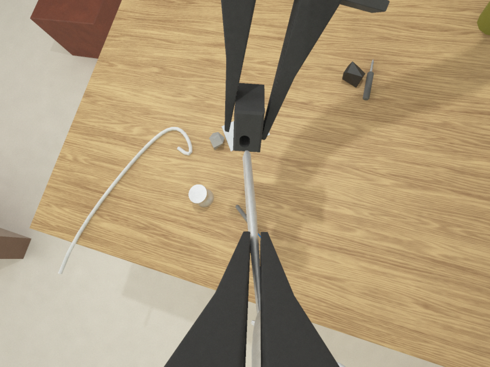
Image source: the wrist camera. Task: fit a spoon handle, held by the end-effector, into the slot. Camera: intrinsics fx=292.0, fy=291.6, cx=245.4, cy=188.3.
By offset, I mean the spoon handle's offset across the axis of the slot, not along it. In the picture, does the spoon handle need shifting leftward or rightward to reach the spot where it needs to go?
It needs shifting leftward.
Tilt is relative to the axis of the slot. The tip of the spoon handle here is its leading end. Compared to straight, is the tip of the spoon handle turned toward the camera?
No
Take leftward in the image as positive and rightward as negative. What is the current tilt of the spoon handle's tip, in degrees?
5°
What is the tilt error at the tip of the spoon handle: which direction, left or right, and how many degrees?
Left, 5°
